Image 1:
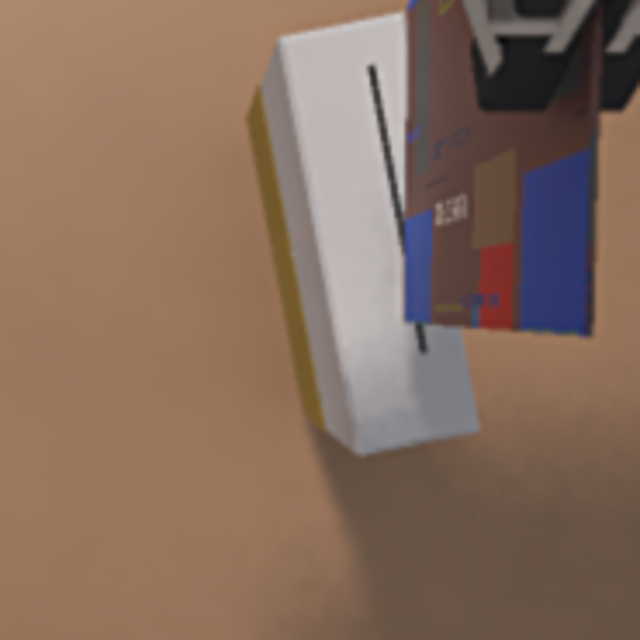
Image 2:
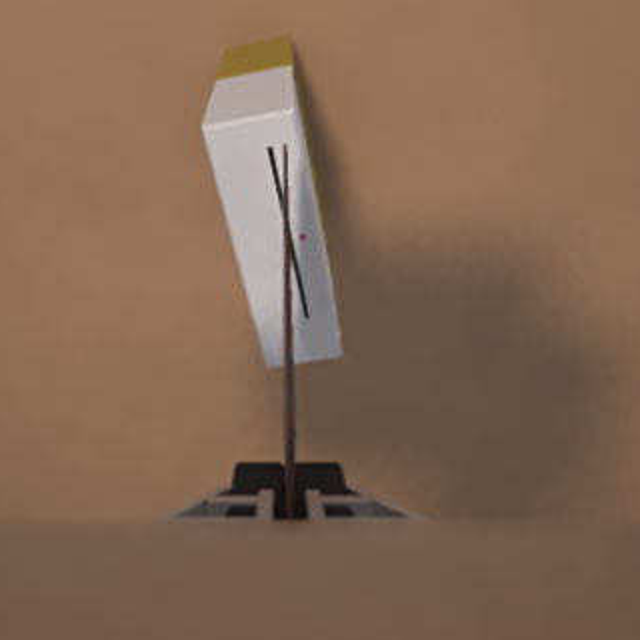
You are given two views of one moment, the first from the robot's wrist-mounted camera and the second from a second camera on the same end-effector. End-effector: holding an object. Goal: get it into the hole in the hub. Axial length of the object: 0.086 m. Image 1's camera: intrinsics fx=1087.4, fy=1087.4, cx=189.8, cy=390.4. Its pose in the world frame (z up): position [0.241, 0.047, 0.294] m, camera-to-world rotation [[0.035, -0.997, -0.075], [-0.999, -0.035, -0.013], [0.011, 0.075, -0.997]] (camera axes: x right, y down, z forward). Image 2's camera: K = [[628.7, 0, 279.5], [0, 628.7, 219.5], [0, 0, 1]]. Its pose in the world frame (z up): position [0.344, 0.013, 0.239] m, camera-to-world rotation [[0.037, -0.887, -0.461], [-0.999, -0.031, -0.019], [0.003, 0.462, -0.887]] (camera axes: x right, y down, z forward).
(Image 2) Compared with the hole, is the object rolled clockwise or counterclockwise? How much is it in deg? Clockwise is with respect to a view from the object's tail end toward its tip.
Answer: 11 deg clockwise
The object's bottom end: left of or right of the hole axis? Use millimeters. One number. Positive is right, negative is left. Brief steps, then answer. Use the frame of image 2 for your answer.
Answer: Tip at [284, 246], hole at [289, 238]
Gap along the axis ≈ 15.2 mm
Pushed straight in, it lands at [284, 218]
Its miss has a component of 5.0 px left
Scale that way ≈ 3.7 px/mm
Offset = 5.0 / 3.7 = 1.4 mm
So: -1.4
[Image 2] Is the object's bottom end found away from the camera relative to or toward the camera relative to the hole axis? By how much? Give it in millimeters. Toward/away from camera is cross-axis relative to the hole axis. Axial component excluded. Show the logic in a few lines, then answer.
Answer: Image 2: tip at [284, 246], hole at [289, 238]
Image 1: tip at [407, 165], hole at [398, 211]
Let g be the gap along the axis, d the offset away from image 2's camera, and s the offset to the right in image 2
s ≈ -1.4 mm
In image 2 it looks 1.8 mm out along the axis: 0.49 g + 0.87 d + 0.01 s = 1.8
In image 1 it looks -6.4 mm across the axis (down is positive): 0.93 d + 0.38 s = -6.4
Solving: g = 14.9 mm, d = -6.3 mm
So: 6.3 mm toward
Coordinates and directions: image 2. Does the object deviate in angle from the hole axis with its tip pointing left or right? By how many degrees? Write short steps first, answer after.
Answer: Tip at [284, 246]
50 mm back along its center line: [286, 388]
If it were straight, that would be at [287, 387]
The difference has a component of 0.8 px left
At about 5.67 px/mm, that's 0.8 / 5.67 = 0.1 mm
Its tail end leans asin(0.1 / 50) = 0° that way
So: 0 deg
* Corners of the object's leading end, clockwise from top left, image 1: [406, 13], [412, 13], [407, 314], [402, 314]
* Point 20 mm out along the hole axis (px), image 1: [421, 200]
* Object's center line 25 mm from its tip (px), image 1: [441, 144]
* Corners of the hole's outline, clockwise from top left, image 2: [267, 150], [273, 149], [309, 315], [304, 316]
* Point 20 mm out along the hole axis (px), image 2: [291, 278]
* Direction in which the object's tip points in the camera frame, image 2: [0.00, -0.46, 0.89]
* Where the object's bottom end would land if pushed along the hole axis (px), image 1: [390, 176]
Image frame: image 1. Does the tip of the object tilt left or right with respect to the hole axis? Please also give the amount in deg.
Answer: 0 deg
